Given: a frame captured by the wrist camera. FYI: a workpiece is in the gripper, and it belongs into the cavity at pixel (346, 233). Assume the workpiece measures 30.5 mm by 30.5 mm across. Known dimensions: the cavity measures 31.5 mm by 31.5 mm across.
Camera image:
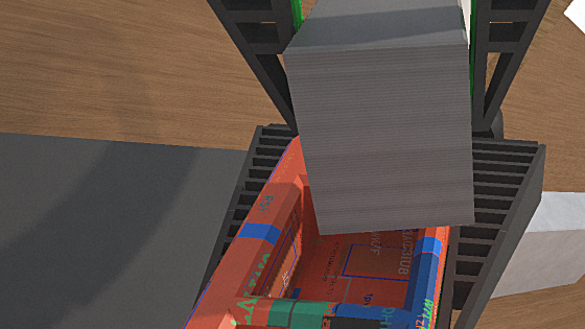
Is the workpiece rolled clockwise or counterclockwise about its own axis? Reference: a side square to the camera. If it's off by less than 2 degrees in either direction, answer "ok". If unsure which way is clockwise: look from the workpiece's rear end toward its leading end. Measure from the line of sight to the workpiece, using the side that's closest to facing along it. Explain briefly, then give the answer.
Across its leading end, its midline runs from (337, 188) to (466, 179)
Square to the camera, that would run from (336, 193) to (465, 174)
So it's rolled about 7° clockwise
So: Clockwise

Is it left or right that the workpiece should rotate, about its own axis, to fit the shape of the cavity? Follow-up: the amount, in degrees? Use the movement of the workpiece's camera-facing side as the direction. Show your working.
Across its leading end, its midline runs from (337, 188) to (466, 179)
Matched to the cavity, that would run from (339, 182) to (466, 185)
So it's rolled about 8° right
So: Left, 8 degrees

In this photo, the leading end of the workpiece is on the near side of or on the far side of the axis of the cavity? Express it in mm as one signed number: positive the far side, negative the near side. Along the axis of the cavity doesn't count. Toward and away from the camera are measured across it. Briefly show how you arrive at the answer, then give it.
Leading end at (401, 183), cavity at (346, 233)
Gap along the axis ≈ 10.7 mm
Pushed straight in, it lands at (403, 217)
Its miss has a component of 7.3 px to the far side
Scale that way ≈ 3.33 px/mm
Offset = 7.3 / 3.33 = 2.2 mm
So: 2.2

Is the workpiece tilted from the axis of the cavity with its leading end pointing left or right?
Right

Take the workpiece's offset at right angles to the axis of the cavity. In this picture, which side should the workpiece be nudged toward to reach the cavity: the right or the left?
It should be nudged toward the left.

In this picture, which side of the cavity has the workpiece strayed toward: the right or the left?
It has strayed toward the right.

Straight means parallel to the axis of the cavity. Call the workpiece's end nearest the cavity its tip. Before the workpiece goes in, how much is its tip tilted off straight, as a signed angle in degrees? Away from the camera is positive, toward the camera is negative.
-6°

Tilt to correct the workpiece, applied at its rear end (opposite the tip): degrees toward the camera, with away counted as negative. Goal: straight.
6°
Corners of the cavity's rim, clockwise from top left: (302, 179), (425, 188), (403, 302), (248, 289)
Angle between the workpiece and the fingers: 7 degrees
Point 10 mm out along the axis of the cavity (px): (342, 201)
